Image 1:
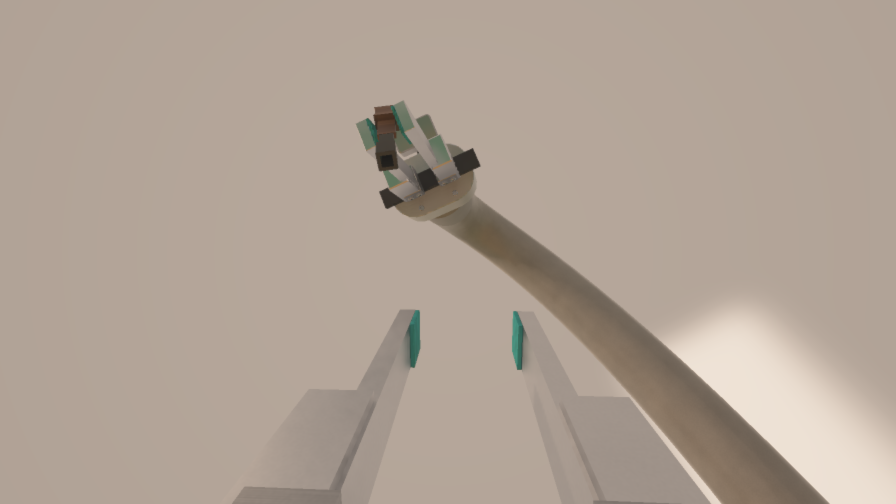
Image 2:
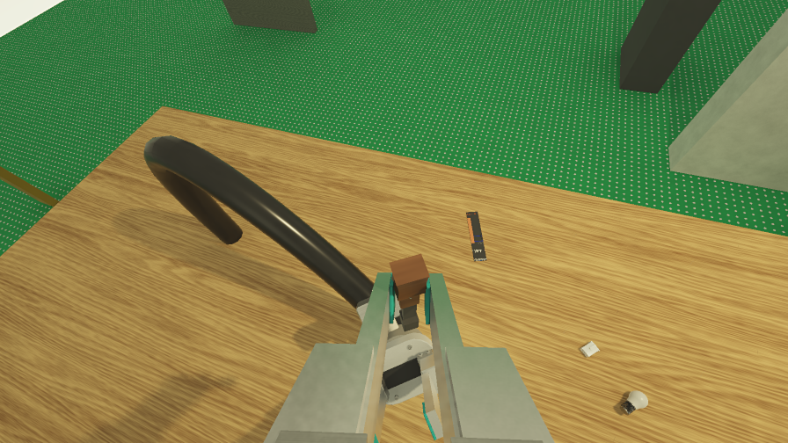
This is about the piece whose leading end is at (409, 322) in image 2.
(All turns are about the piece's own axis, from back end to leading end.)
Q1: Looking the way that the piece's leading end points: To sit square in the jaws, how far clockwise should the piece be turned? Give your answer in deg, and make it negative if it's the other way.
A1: +18
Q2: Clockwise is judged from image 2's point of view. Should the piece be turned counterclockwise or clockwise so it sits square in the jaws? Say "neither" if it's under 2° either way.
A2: Clockwise
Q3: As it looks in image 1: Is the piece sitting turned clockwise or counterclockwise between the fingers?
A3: Clockwise
